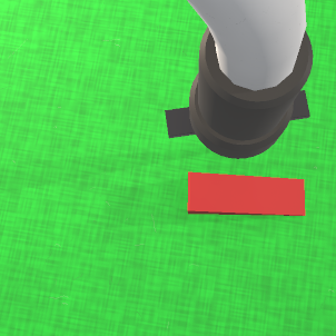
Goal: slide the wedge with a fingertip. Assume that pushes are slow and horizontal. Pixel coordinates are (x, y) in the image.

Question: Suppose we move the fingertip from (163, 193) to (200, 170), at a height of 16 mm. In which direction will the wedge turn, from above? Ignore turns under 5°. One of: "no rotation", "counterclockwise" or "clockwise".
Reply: clockwise
